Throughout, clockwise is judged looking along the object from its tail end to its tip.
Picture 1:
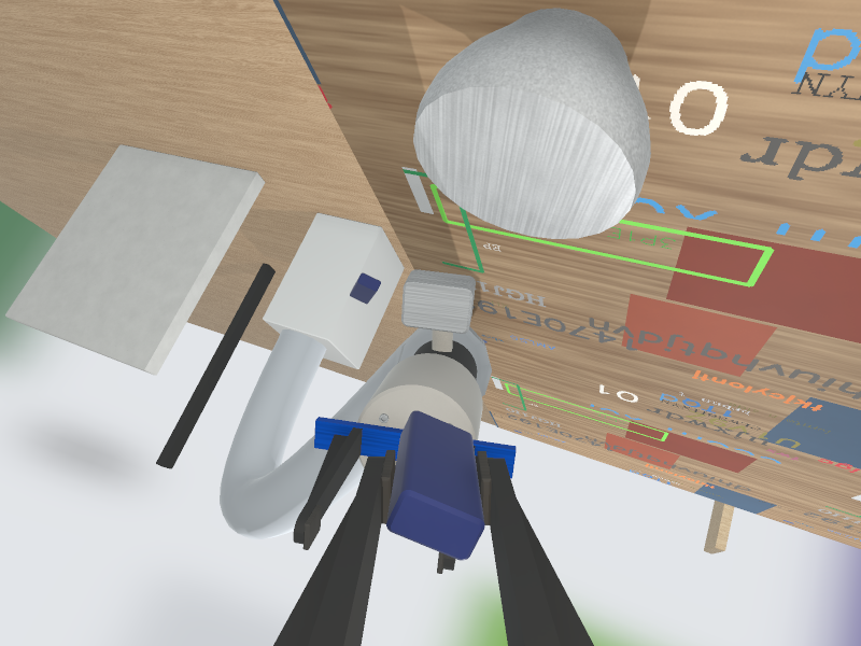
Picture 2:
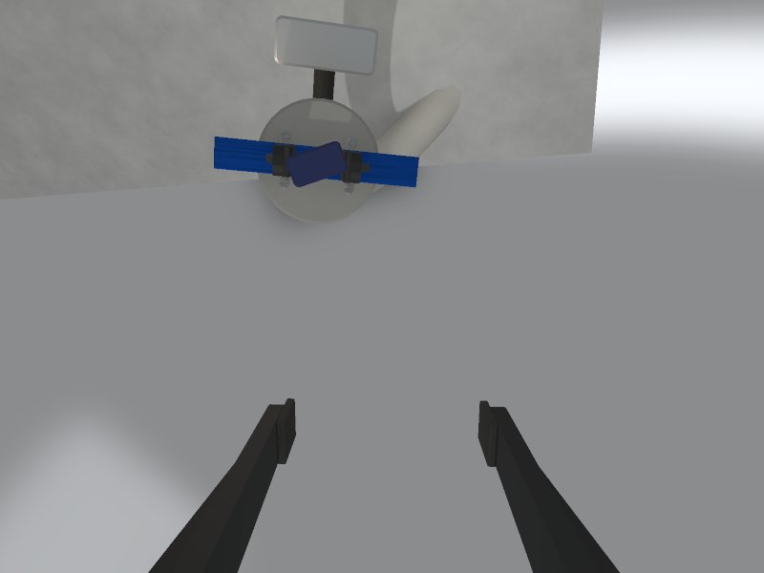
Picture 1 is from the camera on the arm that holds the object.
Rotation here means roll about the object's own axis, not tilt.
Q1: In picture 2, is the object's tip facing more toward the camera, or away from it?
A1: toward
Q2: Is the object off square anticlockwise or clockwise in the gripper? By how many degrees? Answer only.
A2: clockwise, 24°
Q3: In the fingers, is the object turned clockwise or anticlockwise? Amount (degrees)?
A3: clockwise, 24°
